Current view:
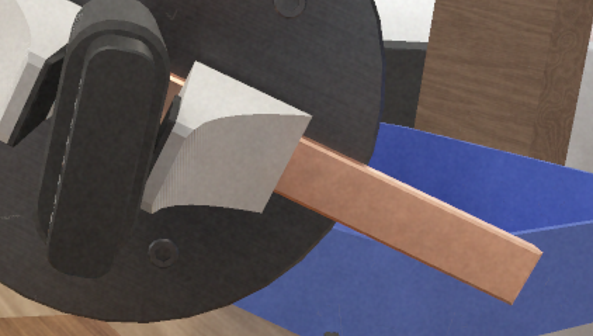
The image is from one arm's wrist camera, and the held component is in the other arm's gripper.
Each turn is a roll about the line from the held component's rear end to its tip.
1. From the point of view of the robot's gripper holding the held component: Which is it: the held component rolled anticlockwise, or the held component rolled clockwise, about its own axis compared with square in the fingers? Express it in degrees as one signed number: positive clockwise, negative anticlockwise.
13
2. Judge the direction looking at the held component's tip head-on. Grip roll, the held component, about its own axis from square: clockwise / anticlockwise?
anticlockwise
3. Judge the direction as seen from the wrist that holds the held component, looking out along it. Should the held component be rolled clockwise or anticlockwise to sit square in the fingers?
anticlockwise
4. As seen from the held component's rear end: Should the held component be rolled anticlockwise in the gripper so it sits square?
yes
